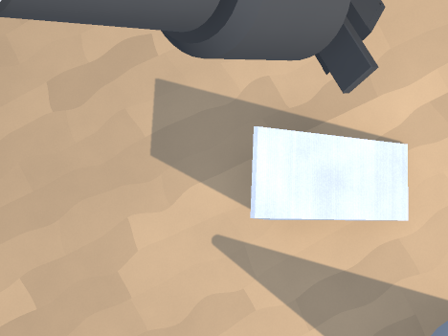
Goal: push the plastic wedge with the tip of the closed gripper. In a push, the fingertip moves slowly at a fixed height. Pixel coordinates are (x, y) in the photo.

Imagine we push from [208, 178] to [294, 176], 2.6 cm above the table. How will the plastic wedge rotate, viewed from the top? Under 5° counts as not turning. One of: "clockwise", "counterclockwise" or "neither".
neither
